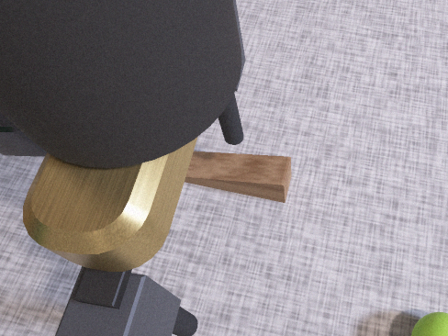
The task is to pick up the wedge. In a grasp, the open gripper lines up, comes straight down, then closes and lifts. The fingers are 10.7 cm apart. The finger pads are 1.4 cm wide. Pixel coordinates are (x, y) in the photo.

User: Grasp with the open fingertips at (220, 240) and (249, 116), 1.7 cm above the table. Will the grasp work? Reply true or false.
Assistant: true
